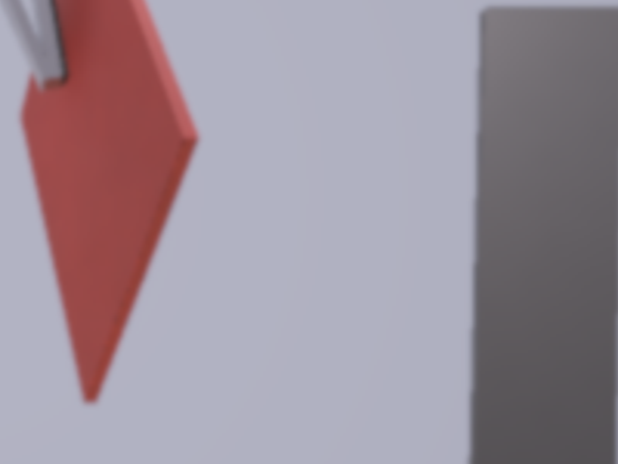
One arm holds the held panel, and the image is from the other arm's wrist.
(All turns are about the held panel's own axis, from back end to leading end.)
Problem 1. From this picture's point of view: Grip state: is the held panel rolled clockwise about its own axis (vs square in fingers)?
Yes

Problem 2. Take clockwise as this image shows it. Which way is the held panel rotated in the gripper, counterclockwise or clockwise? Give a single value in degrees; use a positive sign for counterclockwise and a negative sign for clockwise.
-16.0
